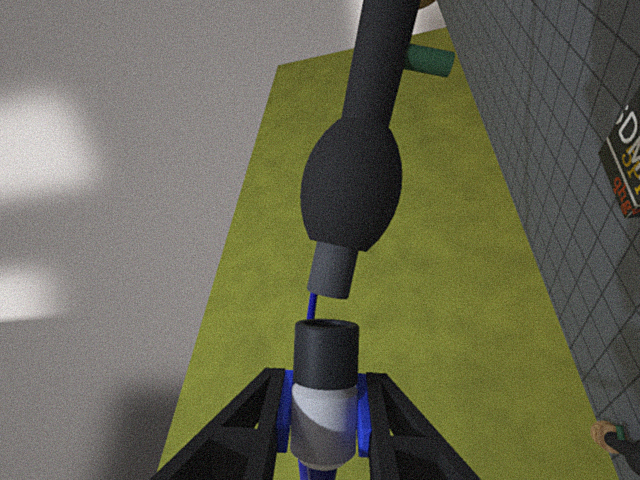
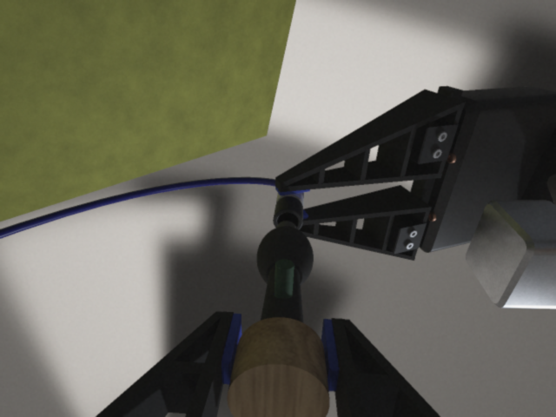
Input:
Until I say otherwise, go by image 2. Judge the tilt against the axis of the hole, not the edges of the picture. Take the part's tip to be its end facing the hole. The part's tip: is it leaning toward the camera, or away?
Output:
away
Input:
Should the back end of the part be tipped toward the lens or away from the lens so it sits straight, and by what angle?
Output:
Away from the lens, 11°
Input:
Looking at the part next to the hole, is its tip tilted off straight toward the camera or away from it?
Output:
Its tip is tilted off away from the camera.
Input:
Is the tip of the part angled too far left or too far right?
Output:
Too far left
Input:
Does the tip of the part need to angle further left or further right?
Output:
Further right
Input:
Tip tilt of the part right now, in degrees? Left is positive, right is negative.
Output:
+2°
